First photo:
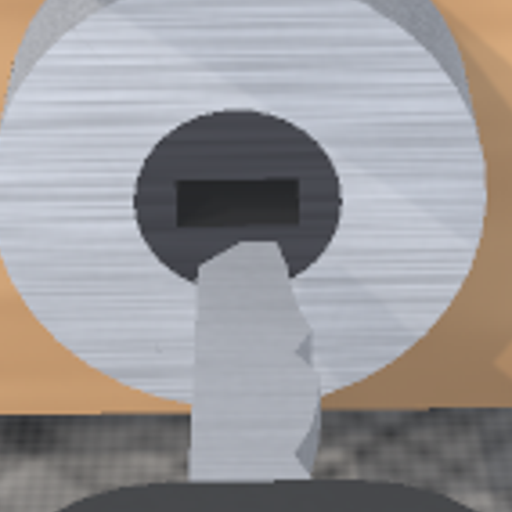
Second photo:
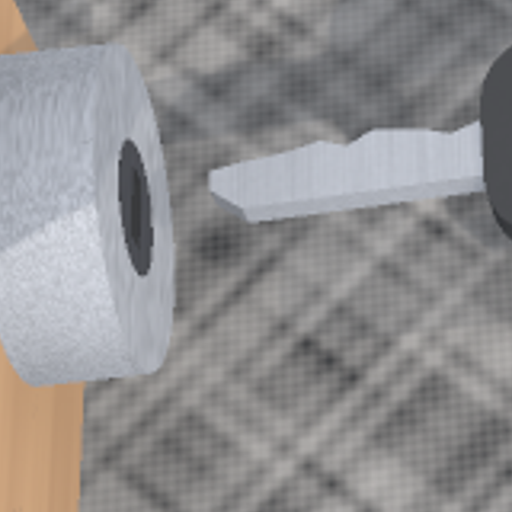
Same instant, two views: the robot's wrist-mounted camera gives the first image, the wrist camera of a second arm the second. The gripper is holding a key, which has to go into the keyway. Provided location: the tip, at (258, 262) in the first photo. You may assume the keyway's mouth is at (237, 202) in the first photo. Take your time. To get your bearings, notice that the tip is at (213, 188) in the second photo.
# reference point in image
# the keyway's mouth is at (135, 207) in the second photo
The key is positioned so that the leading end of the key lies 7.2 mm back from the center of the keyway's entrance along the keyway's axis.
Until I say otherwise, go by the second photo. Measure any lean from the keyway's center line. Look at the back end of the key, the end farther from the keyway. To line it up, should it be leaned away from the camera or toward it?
Away

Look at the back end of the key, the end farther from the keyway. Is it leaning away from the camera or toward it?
Toward it

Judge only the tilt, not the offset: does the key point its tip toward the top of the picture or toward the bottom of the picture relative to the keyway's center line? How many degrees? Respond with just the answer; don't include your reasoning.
Down, 1°

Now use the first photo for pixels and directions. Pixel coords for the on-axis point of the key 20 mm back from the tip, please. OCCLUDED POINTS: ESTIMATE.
(260, 447)

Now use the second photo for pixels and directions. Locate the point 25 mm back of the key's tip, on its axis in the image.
(477, 152)

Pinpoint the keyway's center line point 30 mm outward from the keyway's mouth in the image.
(456, 172)

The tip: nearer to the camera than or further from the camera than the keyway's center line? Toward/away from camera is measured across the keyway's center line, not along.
Further

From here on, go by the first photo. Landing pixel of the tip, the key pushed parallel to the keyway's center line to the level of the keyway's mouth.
(257, 203)

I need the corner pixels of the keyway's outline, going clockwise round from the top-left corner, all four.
(175, 180), (299, 178), (299, 224), (177, 227)

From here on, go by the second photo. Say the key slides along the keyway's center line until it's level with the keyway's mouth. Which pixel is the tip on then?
(136, 196)

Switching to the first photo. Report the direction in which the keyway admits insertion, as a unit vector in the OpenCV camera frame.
[0.00, -0.46, 0.89]

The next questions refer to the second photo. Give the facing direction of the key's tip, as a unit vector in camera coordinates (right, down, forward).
[-0.99, 0.13, -0.05]

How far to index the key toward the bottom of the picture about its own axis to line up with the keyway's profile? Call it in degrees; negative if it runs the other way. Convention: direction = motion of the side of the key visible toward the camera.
0
